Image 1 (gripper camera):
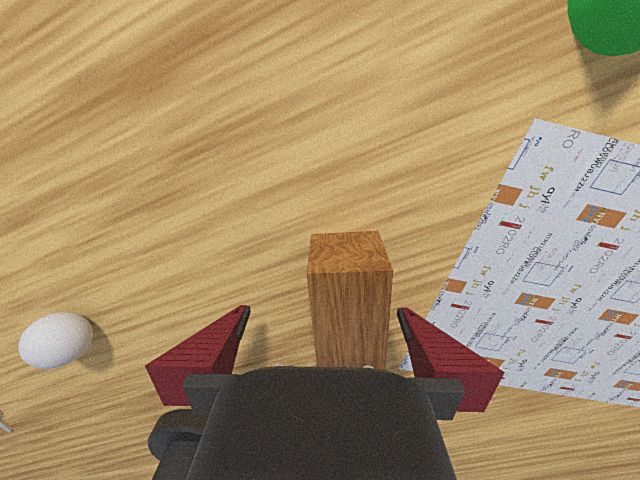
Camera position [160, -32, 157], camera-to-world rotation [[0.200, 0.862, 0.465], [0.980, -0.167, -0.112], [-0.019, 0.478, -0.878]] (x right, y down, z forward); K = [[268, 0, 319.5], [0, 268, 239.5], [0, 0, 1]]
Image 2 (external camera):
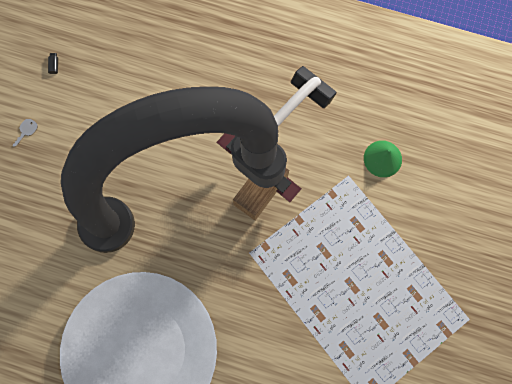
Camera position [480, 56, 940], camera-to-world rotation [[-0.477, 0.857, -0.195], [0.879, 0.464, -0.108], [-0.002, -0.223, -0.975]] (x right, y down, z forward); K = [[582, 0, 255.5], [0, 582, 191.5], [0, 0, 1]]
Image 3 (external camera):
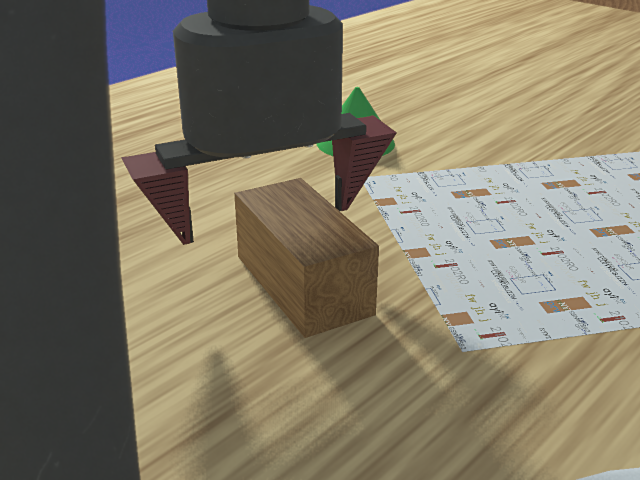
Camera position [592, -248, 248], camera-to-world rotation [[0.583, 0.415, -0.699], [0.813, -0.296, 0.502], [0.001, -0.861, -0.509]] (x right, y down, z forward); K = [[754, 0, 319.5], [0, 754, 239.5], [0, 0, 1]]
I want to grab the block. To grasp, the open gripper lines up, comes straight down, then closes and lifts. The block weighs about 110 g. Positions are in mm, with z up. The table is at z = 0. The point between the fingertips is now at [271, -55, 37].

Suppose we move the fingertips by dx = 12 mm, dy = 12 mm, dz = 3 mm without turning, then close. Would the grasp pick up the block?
Yes

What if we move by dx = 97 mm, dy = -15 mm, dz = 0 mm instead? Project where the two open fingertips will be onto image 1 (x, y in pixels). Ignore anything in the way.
[271, 404] and [385, 406]
